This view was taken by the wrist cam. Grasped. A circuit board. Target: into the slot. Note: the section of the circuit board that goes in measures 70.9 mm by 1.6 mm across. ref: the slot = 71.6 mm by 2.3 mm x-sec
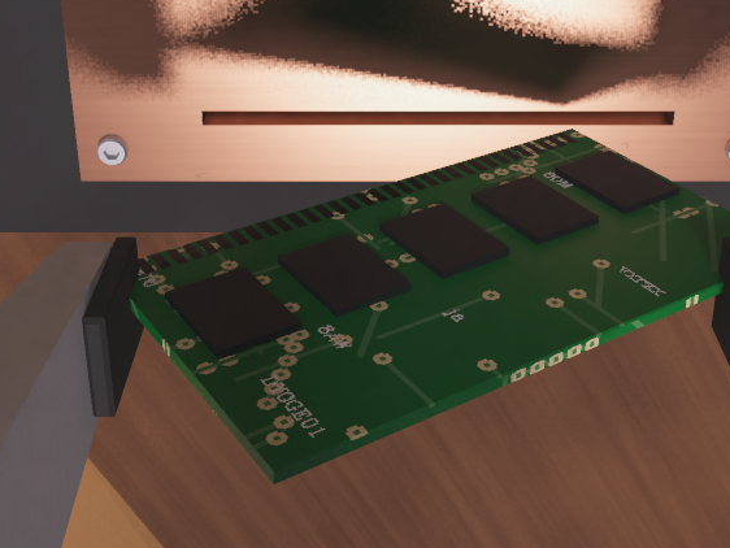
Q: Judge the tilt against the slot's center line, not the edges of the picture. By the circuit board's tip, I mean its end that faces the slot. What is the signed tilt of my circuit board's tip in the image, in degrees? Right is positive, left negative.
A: -33°

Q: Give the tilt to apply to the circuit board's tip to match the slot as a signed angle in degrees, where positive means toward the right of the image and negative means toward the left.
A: +33°

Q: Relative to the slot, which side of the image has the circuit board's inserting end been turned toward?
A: Left

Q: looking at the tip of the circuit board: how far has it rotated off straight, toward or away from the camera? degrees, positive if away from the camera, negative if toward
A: -2°

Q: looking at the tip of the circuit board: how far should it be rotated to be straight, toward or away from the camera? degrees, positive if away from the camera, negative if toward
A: +2°

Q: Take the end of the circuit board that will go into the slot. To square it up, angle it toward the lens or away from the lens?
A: Away from the lens

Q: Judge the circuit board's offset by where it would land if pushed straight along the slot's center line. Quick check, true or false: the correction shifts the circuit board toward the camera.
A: False

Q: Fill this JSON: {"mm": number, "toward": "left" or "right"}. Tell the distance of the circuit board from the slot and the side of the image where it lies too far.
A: {"mm": 10.7, "toward": "left"}
